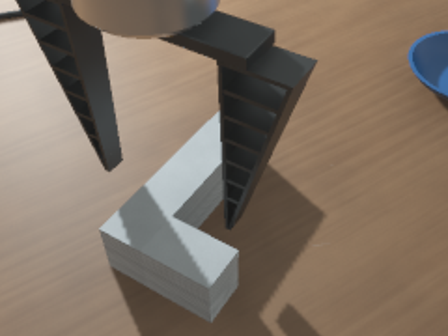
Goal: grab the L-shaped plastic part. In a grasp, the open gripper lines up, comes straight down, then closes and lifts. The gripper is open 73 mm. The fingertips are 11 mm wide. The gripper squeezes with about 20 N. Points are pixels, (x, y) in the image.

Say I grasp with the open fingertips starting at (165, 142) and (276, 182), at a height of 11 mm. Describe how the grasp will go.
It's held firmly, and lifts cleanly.
